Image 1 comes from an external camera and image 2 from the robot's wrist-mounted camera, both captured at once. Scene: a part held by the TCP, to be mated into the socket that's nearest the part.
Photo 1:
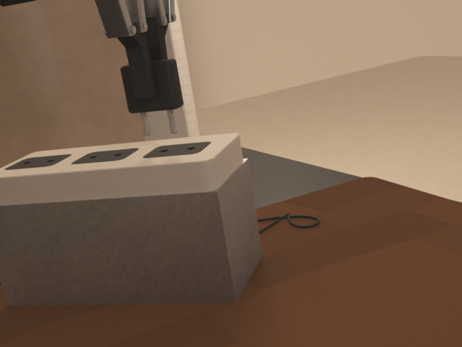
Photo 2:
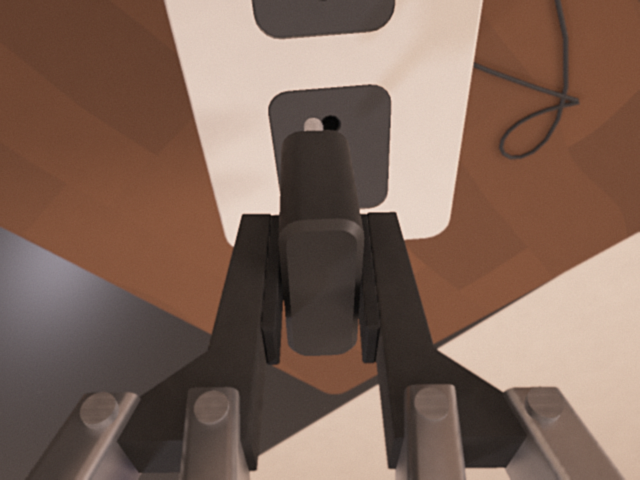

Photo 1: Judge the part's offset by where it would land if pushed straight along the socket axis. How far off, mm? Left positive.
8.6 mm
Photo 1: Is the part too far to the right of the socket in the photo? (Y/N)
N
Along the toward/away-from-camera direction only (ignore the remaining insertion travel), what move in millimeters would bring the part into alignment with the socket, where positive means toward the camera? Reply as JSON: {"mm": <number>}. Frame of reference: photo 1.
{"mm": -1.9}
